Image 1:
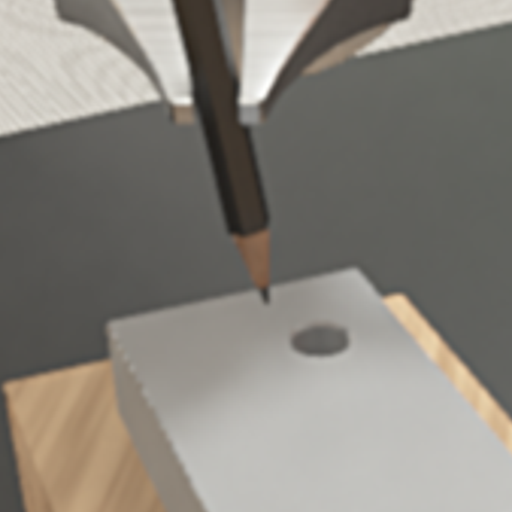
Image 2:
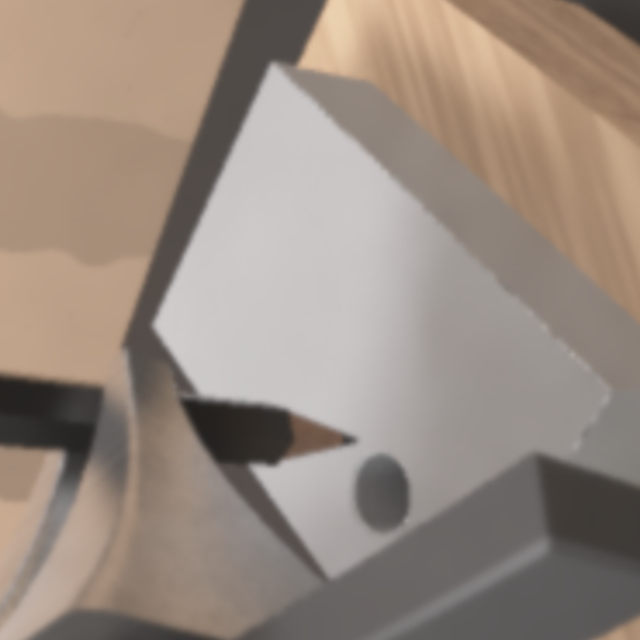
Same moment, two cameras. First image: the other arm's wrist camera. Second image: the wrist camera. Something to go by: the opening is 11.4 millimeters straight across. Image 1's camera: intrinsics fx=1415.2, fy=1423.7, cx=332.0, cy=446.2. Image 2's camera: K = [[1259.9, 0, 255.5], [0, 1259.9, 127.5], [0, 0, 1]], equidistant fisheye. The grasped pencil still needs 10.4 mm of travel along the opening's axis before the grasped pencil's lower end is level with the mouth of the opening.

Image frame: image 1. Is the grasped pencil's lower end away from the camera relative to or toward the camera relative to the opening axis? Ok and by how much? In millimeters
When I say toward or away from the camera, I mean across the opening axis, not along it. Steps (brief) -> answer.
Image 1: leading end at [267, 303], opening at [320, 339]
Image 2: leading end at [355, 440], opening at [378, 494]
Let g be the gap along the axis, d the offset away from image 1's camera, and s the offset to the right in image 1
s ≈ -9.8 mm
In image 1 it looks 6.7 mm out along the axis: 0.84 g + 0.54 d + 0.01 s = 6.7
In image 2 it looks -7.2 mm across the axis (down is positive): 0.91 d + 0.41 s = -7.2
Solving: g = 10.3 mm, d = -3.5 mm
Answer: Toward, 3.5 mm
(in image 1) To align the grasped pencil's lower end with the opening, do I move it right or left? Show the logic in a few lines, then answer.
Leading end at [267, 303], opening at [320, 339]
Gap along the axis ≈ 10.4 mm
Pushed straight in, it lands at [269, 350]
Its miss has a component of 51.6 px left
Scale that way ≈ 5.26 px/mm
Offset = 51.6 / 5.26 = 9.8 mm
Answer: Right
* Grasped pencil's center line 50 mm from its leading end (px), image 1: [206, 43]
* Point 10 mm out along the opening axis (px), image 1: [319, 293]
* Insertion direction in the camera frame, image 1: [0.01, 0.80, 0.60]
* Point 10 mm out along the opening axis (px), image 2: [324, 498]
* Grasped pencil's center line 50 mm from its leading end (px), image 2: [42, 412]
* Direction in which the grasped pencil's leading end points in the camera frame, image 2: [0.69, 0.23, 0.68]
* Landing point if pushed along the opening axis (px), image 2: [412, 438]
